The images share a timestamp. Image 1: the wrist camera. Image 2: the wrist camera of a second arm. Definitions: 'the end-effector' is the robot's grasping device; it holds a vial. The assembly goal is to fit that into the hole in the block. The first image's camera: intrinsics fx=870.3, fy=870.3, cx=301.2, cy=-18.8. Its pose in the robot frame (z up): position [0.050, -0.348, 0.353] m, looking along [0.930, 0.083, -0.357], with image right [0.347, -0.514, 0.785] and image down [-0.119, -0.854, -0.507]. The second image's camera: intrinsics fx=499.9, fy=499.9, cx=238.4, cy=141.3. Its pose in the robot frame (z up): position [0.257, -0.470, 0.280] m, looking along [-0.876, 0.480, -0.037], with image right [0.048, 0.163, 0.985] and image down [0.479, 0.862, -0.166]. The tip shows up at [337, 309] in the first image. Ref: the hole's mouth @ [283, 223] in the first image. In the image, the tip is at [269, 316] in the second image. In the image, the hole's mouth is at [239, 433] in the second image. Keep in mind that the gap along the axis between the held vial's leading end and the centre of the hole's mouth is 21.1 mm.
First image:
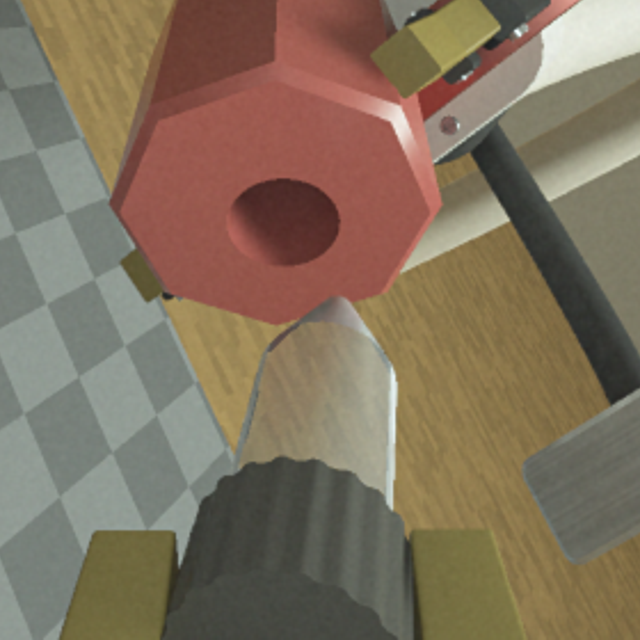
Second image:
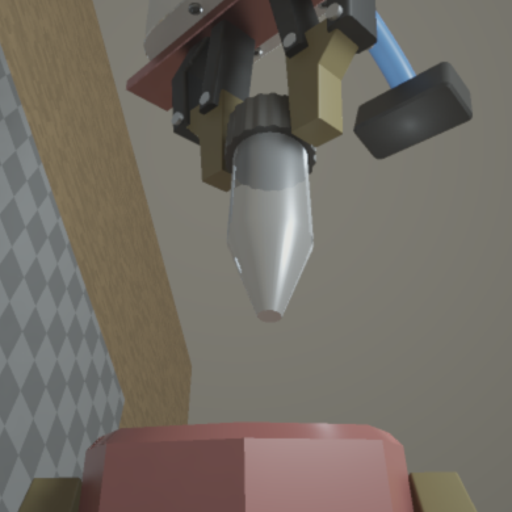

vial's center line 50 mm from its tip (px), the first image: [298, 568]
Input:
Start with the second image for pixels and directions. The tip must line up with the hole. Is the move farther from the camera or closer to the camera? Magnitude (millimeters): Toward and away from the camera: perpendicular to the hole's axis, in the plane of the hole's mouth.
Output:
farther, 6.4 mm
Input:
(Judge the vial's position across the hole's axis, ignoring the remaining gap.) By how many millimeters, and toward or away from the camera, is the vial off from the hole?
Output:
6.4 mm toward the camera.
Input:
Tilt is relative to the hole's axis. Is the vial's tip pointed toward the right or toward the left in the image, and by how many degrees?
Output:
Toward the left, 3°
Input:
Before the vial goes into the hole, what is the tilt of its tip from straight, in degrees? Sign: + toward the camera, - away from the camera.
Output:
+15°
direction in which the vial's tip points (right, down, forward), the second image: [-0.05, 0.67, -0.74]
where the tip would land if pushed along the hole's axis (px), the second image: [274, 430]
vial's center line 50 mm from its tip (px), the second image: [269, 154]
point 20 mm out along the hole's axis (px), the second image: [238, 329]
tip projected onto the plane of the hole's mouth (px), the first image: [332, 223]
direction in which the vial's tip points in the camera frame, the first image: [0.13, -0.23, 0.97]
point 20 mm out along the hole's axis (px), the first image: [282, 304]
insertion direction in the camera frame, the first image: [-0.01, -0.44, 0.90]
